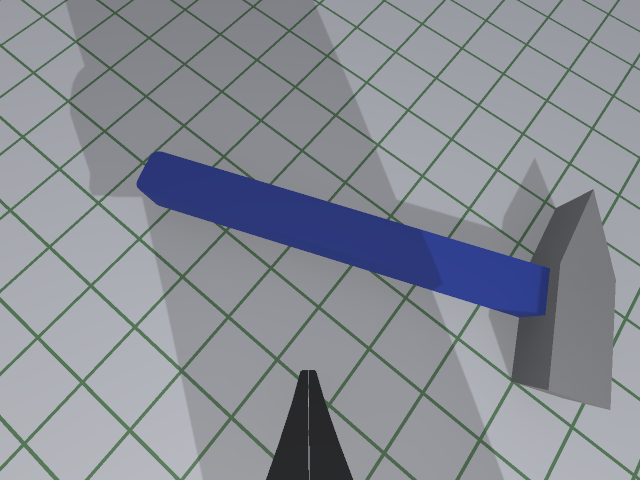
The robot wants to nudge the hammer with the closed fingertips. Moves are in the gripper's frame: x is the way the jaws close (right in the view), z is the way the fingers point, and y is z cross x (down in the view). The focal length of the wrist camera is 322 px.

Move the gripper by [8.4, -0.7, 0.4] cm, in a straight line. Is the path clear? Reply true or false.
false
